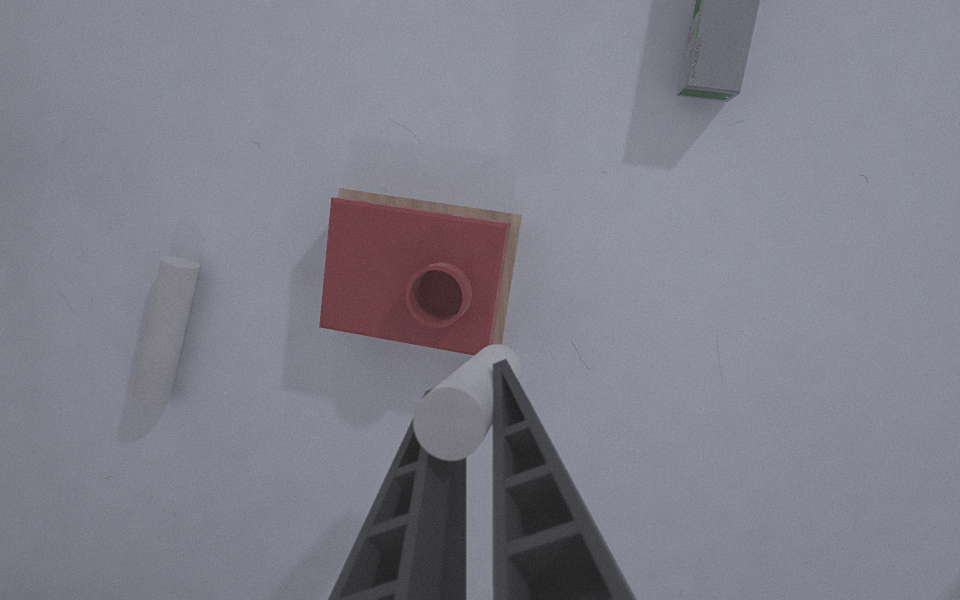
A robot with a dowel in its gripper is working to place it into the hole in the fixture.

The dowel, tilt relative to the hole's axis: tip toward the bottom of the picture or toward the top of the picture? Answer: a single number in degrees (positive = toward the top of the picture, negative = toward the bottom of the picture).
-6
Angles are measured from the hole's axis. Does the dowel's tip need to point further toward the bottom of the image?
No
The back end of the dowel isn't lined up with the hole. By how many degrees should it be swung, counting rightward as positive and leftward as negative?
+2°
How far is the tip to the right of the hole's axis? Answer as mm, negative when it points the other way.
22.7
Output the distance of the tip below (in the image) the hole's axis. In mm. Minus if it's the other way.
16.7
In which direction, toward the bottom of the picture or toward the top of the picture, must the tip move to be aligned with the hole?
up
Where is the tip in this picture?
(497, 367)
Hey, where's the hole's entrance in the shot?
(435, 297)
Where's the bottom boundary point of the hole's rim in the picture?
(436, 323)
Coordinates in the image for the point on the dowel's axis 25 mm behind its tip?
(481, 385)
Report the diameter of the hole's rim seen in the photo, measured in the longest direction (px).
54
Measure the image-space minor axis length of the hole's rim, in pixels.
52
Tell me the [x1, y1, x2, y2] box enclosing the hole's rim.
[409, 270, 462, 323]
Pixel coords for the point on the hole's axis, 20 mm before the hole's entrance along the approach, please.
(420, 307)
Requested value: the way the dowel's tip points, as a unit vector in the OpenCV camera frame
[0.18, -0.05, 0.98]
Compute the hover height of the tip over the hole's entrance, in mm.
20.9
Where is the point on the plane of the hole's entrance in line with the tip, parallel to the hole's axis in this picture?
(505, 350)
